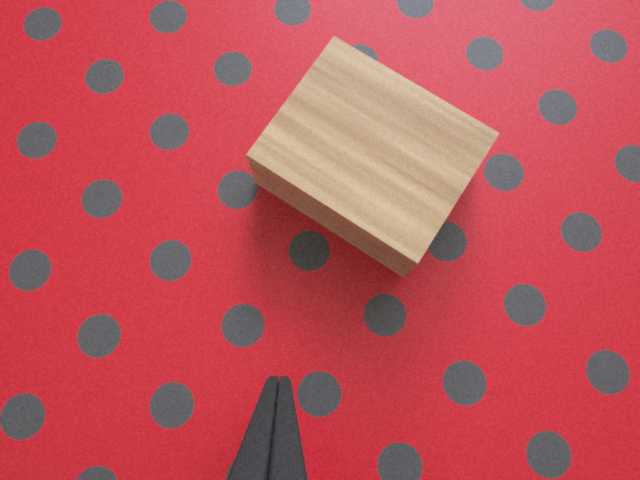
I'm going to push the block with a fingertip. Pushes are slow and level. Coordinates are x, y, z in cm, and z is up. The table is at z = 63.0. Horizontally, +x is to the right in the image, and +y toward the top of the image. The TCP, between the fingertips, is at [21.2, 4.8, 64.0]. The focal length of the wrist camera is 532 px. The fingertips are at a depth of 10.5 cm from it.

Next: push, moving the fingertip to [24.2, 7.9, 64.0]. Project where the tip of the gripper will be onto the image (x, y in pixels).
[420, 234]

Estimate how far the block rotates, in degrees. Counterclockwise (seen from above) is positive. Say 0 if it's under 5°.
16

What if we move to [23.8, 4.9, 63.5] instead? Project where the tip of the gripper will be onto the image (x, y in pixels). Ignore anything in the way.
[405, 379]
